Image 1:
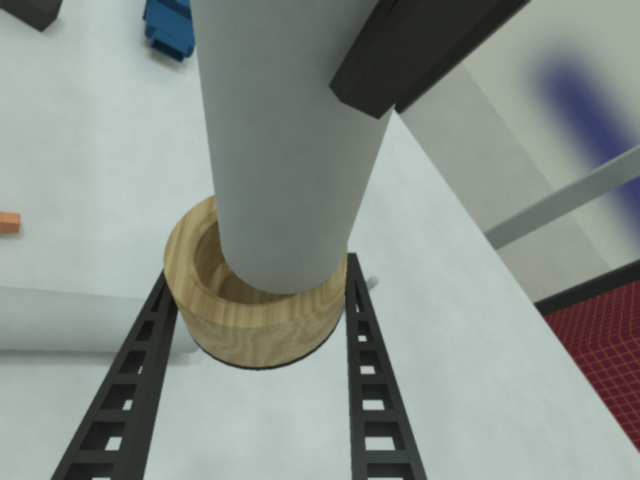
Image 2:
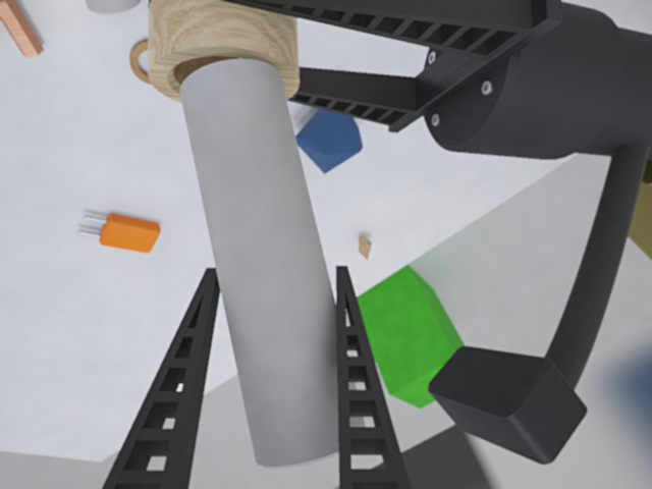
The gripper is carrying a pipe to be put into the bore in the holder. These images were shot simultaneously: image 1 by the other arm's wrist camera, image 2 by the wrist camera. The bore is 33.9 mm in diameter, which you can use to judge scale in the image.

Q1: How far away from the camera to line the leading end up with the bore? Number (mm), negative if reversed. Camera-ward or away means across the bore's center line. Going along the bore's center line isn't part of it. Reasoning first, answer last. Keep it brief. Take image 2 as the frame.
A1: Image 2: leading end at (231, 88), bore at (226, 83)
Image 1: leading end at (283, 236), bore at (256, 246)
Let g be the gap along the axis, d the offset away from image 2's camera, and s the offset to the right in image 2
s ≈ 1.7 mm
In image 2 it looks 1.2 mm out along the axis: 0.91 g + 0.41 d = 1.2
In image 1 it looks 7.3 mm across the axis (right is positive): -1.0 d - 0.06 s = 7.3
Solving: g = 4.7 mm, d = -7.4 mm
Answer: 7.4
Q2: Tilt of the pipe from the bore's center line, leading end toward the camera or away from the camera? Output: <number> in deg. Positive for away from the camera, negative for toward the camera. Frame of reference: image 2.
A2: 5
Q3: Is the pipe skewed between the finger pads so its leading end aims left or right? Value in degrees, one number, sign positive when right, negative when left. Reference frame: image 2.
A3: -13
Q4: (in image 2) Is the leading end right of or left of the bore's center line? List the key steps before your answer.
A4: Leading end at (231, 88), bore at (226, 83)
Gap along the axis ≈ 4.6 mm
Pushed straight in, it lands at (231, 74)
Its miss has a component of 5.3 px right
Scale that way ≈ 3.12 px/mm
Offset = 5.3 / 3.12 = 1.7 mm
Answer: Right
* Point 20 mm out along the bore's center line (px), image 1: (247, 193)
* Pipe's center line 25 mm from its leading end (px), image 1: (290, 178)
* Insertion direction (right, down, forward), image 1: [0.00, 0.64, 0.77]
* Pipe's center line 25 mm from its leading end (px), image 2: (248, 161)
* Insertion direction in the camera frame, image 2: [-0.04, -0.99, 0.10]
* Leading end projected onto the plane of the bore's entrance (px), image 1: (284, 248)
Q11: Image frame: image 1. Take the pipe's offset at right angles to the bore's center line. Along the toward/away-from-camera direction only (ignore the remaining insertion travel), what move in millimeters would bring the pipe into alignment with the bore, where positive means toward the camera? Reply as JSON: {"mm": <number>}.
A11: {"mm": -1.8}
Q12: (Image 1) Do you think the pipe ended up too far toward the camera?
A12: Yes
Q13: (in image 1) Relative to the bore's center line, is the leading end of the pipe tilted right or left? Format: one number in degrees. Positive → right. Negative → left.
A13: -5
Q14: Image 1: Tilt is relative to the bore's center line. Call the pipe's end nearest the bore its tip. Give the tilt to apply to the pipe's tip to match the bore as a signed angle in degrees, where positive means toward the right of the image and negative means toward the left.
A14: +5°
